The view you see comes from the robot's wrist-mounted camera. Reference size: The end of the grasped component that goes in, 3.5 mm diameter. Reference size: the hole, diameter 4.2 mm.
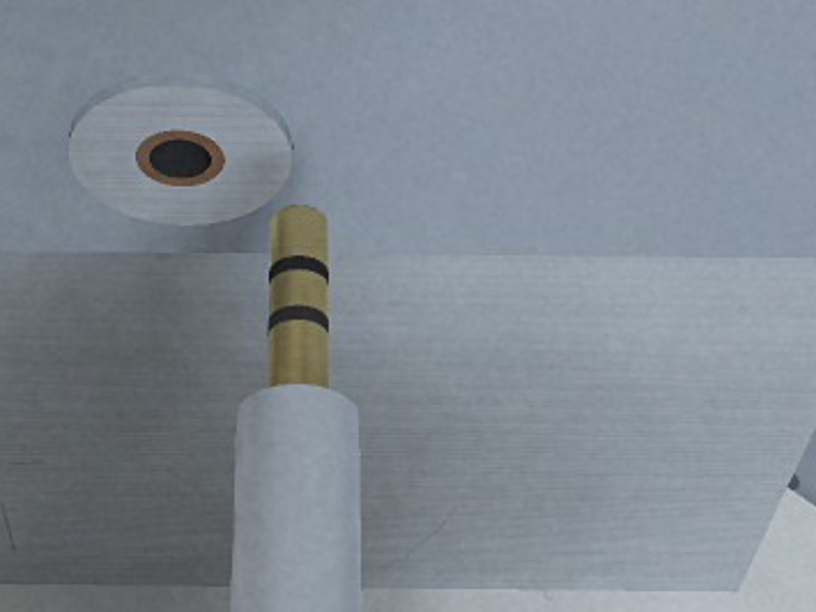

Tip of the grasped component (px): (299, 216)
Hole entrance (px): (180, 158)
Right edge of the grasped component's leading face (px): (319, 217)
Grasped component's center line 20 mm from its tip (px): (296, 512)
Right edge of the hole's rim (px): (211, 159)
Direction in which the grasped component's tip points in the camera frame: [0.01, -0.79, 0.61]
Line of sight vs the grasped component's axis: 53°
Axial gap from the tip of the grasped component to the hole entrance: 8.5 mm
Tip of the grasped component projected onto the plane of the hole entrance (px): (300, 109)
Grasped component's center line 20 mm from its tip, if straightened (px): (296, 512)
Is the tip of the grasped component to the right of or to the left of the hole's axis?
Right
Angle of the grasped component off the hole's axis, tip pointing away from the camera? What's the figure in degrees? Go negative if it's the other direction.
0
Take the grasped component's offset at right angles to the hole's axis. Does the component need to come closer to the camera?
No.
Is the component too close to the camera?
Yes.
